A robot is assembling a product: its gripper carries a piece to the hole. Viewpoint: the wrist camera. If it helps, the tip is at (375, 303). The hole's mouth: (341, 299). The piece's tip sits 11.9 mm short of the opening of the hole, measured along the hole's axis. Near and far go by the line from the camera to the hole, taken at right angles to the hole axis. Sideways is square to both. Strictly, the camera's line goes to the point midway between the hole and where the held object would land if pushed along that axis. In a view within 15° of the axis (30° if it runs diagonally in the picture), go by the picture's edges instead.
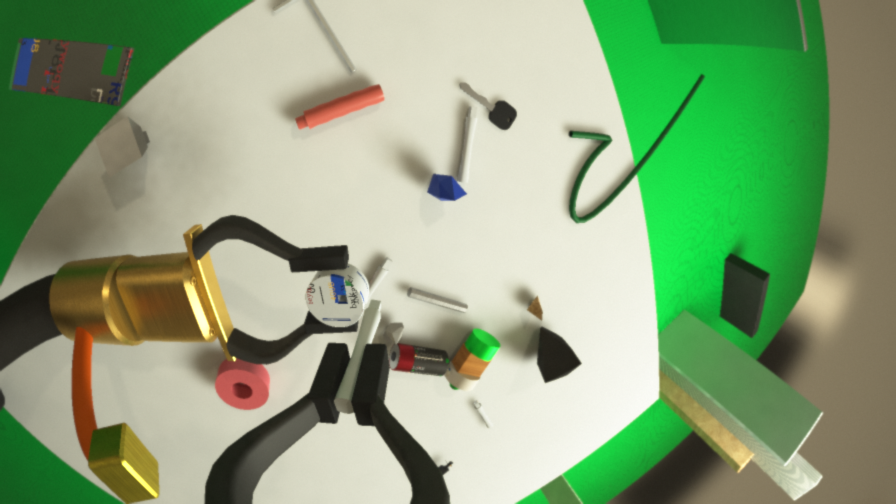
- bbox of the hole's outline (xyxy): [336, 294, 347, 304]
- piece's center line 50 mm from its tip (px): (350, 385)
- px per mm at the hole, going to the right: 2.0
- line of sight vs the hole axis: 36°
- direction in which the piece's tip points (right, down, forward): [0.02, -0.46, 0.89]
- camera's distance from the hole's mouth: 18.4 cm
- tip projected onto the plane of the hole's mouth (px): (379, 290)
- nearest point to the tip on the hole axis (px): (336, 312)

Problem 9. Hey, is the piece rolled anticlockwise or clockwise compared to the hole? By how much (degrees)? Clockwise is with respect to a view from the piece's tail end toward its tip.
Unclear from this view: somewhere between 30° clockwise and 2° anticlockwise. I'd look again from closer, or from another side.

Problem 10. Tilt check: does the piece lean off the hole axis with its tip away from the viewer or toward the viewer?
toward

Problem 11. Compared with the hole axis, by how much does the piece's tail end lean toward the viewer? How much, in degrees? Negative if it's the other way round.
-3

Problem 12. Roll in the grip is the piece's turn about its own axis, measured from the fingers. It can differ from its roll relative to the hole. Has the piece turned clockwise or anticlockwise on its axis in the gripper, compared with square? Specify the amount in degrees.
Hard to tell from this view: probably between 33° clockwise and 1° clockwise. I'd look again from closer, or from another side.

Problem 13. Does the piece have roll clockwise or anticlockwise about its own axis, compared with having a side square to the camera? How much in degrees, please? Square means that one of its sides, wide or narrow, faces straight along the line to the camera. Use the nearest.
Hard to tell from this view: somewhere between 6° anticlockwise and 37° anticlockwise. I'd look again from closer, or from another side.

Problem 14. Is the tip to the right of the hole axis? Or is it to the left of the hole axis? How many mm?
right, 16.2 mm

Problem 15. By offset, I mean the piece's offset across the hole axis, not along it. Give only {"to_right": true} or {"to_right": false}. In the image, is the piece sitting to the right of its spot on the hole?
{"to_right": true}

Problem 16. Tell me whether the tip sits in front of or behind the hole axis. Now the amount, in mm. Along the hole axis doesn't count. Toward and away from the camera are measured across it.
in front, 13.0 mm
